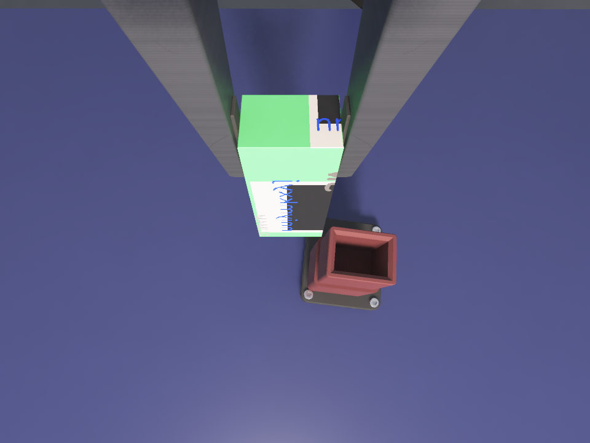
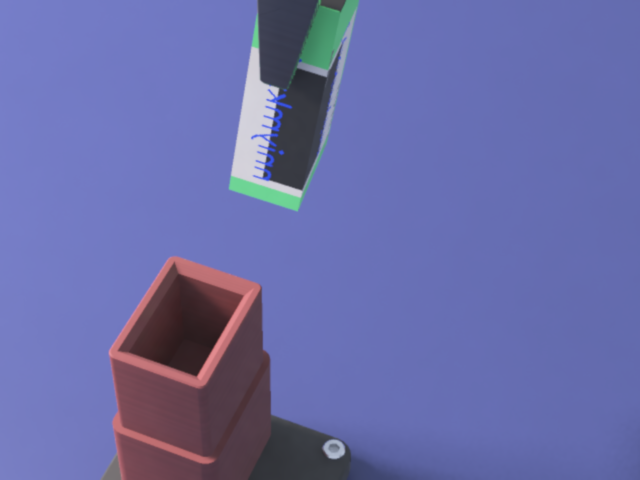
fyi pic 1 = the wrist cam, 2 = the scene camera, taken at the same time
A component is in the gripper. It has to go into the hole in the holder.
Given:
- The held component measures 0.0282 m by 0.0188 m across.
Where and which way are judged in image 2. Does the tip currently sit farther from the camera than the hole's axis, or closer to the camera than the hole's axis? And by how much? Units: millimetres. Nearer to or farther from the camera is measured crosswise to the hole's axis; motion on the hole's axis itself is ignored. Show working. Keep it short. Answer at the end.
Image 2: tip at (279,166), hole at (187,318)
Image 1: tip at (290,217), hole at (362,254)
Let g be the gap along the axis, d the offset away from image 2's camera, and s the offset to the right in image 2
s ≈ 25.8 mm
In image 2 it looks 38.2 mm out along the axis: 0.62 g + 0.78 d - 0.05 s = 38.2
In image 1 it looks -18.2 mm out along the axis: 0.34 g - 0.92 d + 0.19 s = -18.2
Solving: g = 21.9 mm, d = 33.2 mm
So: farther, 33.2 mm
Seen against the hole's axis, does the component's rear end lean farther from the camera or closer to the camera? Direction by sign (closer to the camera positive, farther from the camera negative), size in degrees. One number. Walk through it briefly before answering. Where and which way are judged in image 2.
If it were straight, the component would be seen about 45° from end-on
It's seen about 47° from end-on
Its rear end leans 47 - 45 = 2° farther from the camera, so its tip points closer to the camera
So: -2
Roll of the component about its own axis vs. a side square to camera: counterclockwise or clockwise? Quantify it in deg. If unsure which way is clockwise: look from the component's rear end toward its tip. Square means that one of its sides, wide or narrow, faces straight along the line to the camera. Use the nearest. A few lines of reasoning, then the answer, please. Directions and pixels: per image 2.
Across its tip, its midline runs from (245,155) to (312,176)
Square to the camera, that would run from (244,159) to (313,172)
So it's rolled about 9° clockwise
So: clockwise, 9°
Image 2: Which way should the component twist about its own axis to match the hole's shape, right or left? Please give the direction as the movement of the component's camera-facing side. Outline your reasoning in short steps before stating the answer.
Across its tip, its midline runs from (245,155) to (312,176)
Matched to the hole, that would run from (246,153) to (311,179)
So it's rolled about 6° right
So: left
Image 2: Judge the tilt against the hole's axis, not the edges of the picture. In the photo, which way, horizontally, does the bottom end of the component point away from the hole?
Left
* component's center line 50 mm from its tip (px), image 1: (290,152)
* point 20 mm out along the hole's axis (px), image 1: (375,246)
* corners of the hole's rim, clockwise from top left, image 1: (337,233), (389,240), (389,276), (334,269)
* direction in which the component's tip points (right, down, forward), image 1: [0.00, 0.41, 0.91]
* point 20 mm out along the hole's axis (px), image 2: (182,269)
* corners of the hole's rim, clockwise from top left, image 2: (177,268), (244,290), (196,372), (127,347)
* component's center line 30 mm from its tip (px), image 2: (295,80)
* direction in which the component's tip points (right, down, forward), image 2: [-0.16, 0.68, 0.72]
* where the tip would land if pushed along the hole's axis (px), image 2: (279,220)
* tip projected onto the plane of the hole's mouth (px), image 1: (287,229)
